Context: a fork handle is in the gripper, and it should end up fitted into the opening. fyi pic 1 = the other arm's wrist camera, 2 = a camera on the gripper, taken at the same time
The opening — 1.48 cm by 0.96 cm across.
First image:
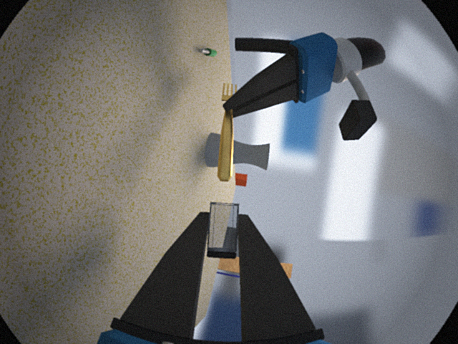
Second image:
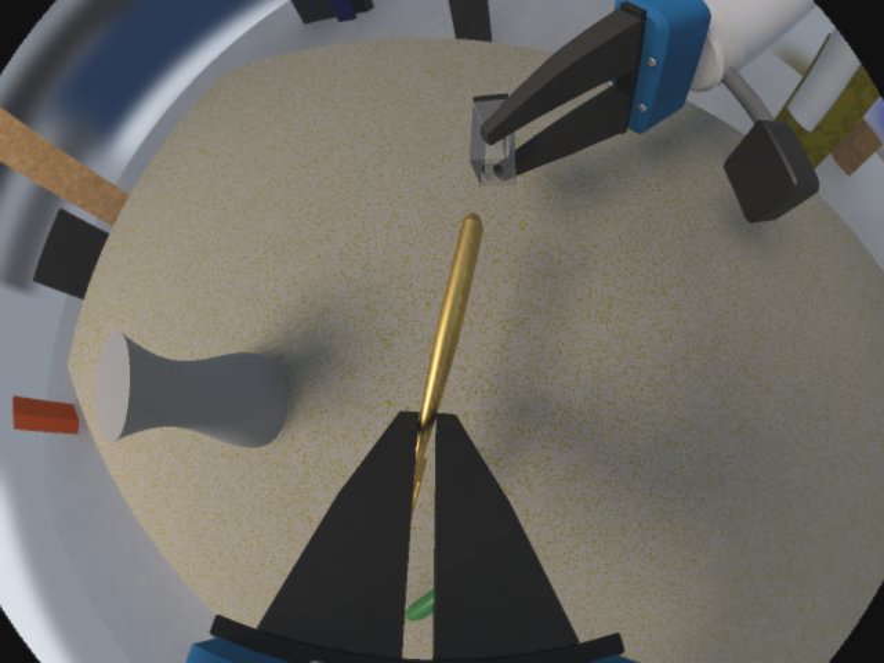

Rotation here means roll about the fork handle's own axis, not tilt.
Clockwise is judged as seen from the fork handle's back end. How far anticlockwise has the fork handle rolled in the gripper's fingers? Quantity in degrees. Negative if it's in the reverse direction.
24
